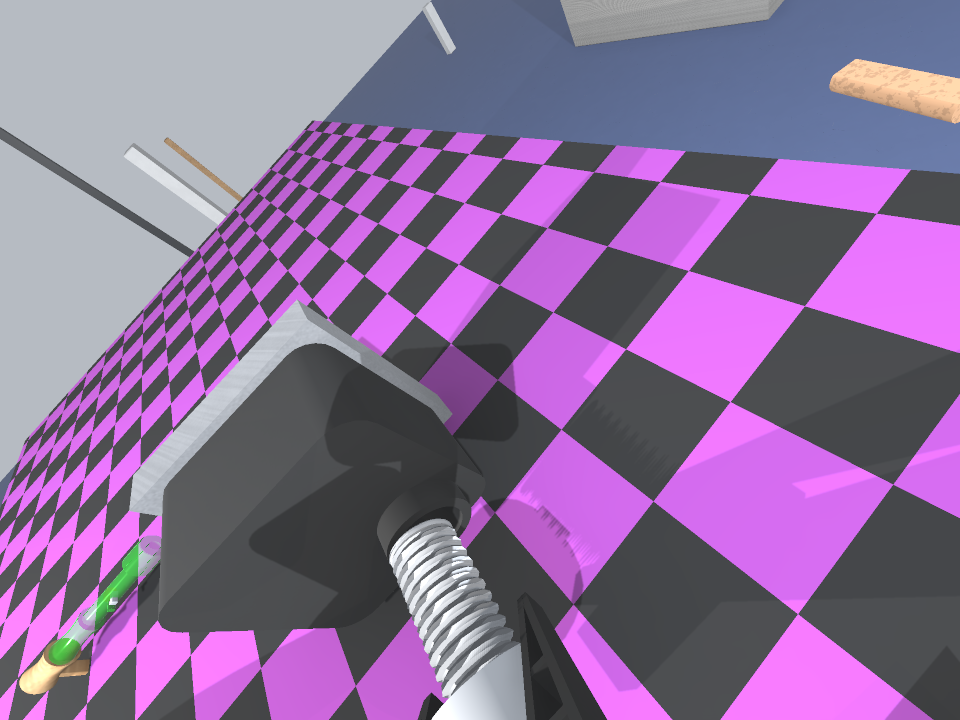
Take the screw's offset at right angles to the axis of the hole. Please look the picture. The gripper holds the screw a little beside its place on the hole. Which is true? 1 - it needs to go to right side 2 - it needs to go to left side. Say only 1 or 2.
1

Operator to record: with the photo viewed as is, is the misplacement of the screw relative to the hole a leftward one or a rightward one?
Leftward

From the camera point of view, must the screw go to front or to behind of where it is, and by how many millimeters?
To behind, 2.9 mm

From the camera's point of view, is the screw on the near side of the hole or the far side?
The near side.

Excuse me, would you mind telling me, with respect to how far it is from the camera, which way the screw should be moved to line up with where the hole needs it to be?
Farther from the camera
